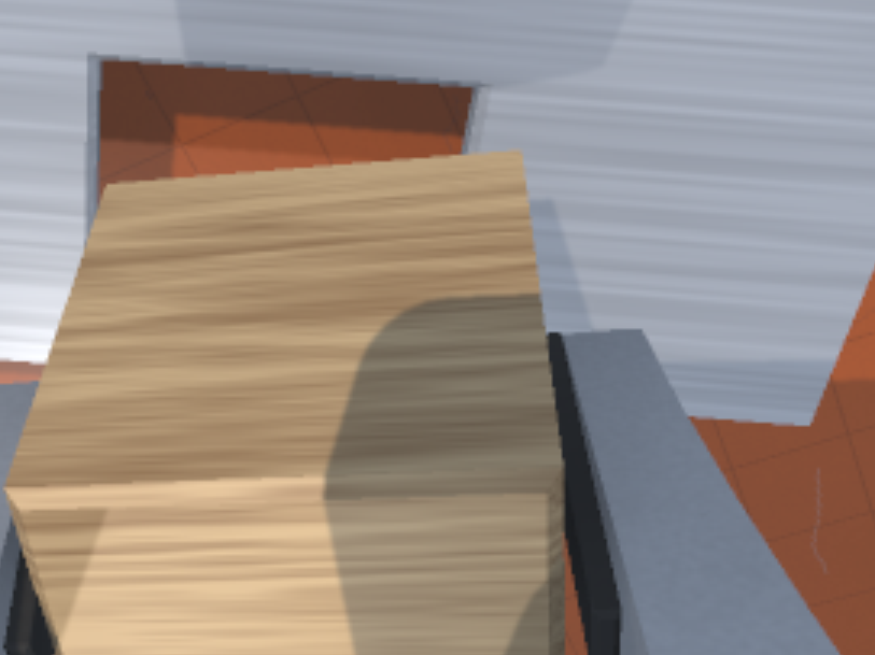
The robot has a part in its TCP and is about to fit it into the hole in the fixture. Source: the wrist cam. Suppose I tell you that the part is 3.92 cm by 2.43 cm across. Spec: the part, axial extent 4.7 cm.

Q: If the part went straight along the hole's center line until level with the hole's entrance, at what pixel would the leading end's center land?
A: (319, 189)
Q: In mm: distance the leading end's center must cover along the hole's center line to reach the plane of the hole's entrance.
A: 15.9 mm
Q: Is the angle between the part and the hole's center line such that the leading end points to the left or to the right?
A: right
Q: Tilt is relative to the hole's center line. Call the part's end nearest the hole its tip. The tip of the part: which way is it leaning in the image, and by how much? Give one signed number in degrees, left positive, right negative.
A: -4°
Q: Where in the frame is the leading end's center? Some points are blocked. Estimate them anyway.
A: (321, 268)
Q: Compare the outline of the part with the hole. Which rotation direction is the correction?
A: Clockwise
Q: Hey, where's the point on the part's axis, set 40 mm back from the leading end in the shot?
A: (296, 547)
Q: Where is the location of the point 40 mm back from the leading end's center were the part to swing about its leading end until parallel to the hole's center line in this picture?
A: (328, 548)
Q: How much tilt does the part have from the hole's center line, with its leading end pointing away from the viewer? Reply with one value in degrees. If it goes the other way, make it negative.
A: 0
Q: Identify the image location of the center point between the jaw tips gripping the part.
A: (302, 379)
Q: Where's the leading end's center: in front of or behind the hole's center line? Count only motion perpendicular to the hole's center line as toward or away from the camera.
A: behind
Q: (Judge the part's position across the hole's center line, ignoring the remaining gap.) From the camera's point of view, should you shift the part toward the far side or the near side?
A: The near side
